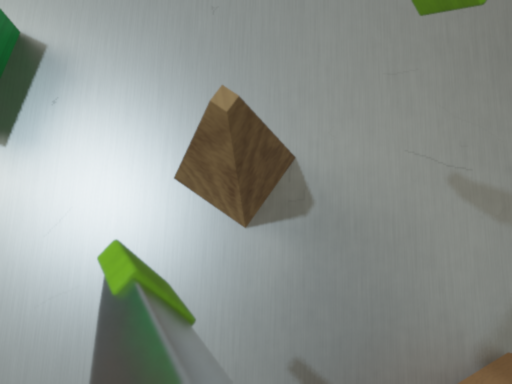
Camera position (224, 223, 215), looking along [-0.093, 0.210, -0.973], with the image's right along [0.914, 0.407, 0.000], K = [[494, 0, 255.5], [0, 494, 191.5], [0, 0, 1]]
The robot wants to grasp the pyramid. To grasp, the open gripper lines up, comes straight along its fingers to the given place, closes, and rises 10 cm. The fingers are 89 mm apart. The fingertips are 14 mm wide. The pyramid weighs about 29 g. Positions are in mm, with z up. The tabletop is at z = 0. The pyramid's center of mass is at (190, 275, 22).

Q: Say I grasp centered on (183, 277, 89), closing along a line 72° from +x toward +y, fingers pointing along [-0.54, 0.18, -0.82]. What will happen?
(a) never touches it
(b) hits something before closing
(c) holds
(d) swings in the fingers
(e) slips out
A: a
